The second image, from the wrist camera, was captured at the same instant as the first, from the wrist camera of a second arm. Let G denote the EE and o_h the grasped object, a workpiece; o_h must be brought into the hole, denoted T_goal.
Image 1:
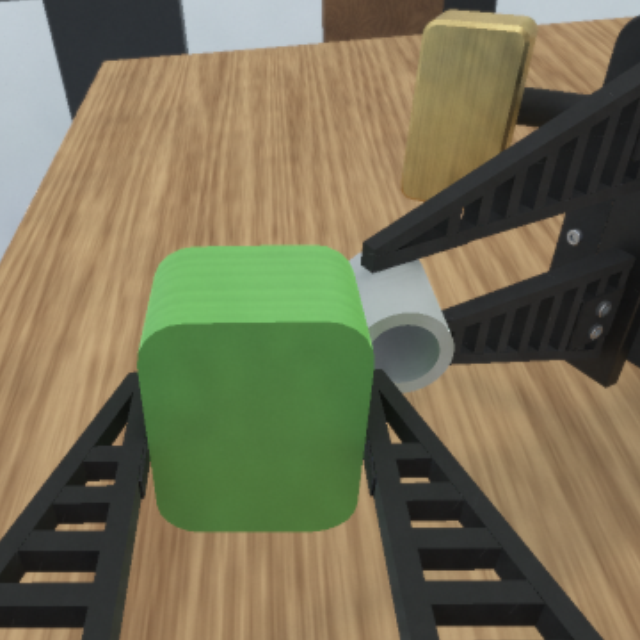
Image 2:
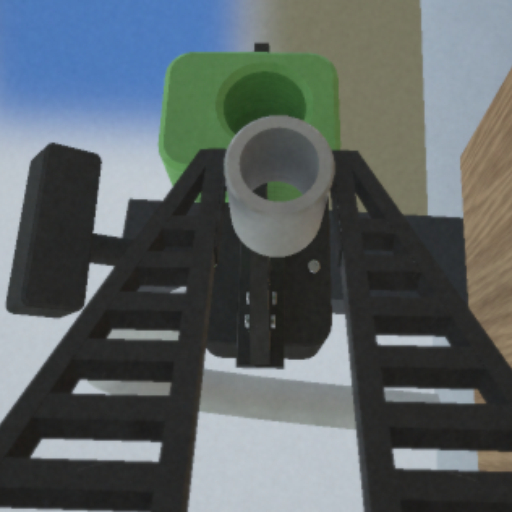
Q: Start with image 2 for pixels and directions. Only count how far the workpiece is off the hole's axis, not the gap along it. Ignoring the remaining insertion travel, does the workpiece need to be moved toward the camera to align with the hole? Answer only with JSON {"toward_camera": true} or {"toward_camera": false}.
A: {"toward_camera": false}
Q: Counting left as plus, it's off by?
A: -2.9 mm
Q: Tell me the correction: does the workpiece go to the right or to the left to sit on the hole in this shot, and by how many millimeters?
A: To the left, 2.9 millimeters
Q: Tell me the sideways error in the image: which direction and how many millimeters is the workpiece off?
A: Right, 2.9 mm
